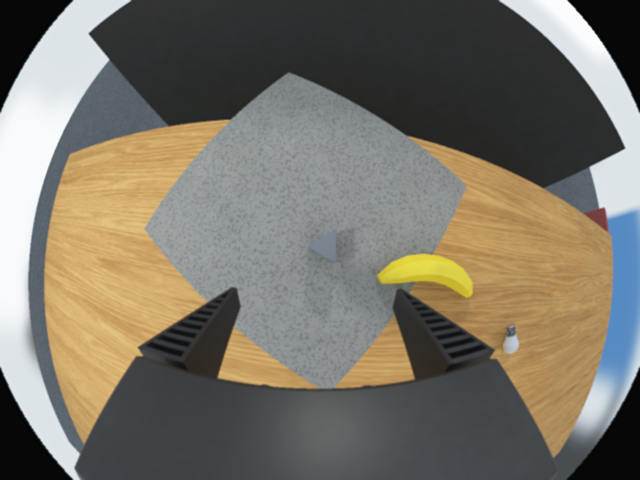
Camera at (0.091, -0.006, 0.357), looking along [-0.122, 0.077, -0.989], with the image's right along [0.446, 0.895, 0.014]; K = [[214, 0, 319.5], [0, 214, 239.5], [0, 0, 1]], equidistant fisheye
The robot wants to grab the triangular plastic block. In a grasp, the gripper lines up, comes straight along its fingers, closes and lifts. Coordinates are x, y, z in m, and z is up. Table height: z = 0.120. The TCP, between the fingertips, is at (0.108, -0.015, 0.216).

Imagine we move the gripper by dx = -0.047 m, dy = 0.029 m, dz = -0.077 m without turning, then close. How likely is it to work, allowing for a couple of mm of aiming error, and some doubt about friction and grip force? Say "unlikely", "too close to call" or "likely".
likely

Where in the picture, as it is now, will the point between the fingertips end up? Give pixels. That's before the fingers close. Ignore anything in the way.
(321, 237)

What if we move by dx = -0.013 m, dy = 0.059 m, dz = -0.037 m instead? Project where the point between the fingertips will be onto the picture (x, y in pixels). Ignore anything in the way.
(371, 249)

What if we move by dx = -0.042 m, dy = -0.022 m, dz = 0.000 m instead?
(260, 258)
